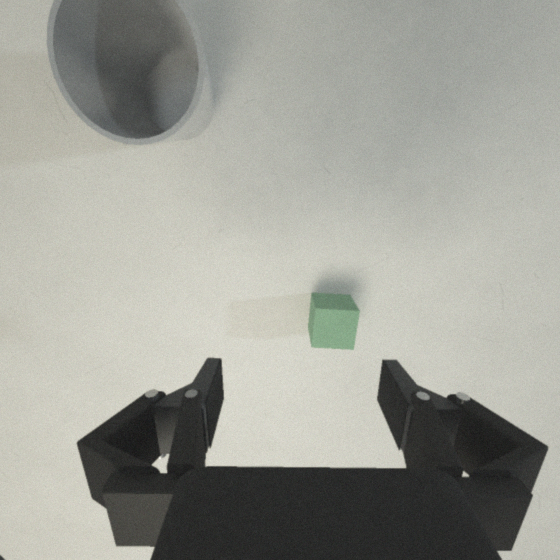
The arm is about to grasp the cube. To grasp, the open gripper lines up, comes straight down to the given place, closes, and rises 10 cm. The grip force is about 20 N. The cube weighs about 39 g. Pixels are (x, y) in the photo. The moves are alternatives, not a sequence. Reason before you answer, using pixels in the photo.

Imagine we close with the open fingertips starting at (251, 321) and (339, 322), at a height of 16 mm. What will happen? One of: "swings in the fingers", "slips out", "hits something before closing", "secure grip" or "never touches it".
Way in: a finger hits the cube at (345, 320).
Answer: hits something before closing

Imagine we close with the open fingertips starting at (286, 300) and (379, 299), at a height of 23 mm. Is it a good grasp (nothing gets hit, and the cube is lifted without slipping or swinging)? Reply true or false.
Way in: clear.
The fingers overlap it by 12 mm from their tips.
Width at the pads: 34 mm
Once gripped, the pads press on it head-on.
Weight: about 39 g
Center of mass: (331, 319), 15 mm horizontally from the middle of where it's gripped
The pads can hold that.
Answer: true

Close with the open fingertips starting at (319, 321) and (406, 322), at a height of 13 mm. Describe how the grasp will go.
Way in: a finger hits the cube at (321, 346).
Answer: A finger hits the cube on the way in.

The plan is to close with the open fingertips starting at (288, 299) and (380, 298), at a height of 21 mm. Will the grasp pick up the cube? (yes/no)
Way in: clear.
The fingers overlap it by 14 mm from their tips.
Width at the pads: 35 mm
Once gripped, the pads press on it head-on.
Weight: about 39 g
Center of mass: (331, 319), 15 mm horizontally from the middle of where it's gripped
The pads can hold that.
Answer: yes

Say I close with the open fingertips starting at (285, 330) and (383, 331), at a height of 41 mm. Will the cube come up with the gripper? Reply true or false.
Way in: clear.
Between the pads: nothing. They close 6 mm short of it.
Answer: false

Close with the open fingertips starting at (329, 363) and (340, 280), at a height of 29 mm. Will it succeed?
Way in: clear.
The fingers overlap it by 6 mm from their tips.
Width at the pads: 34 mm
Once gripped, the pads press on it head-on.
Weight: about 39 g
Center of mass: (331, 319), 1 mm horizontally from the middle of where it's gripped
The pads can hold that.
Answer: Yes
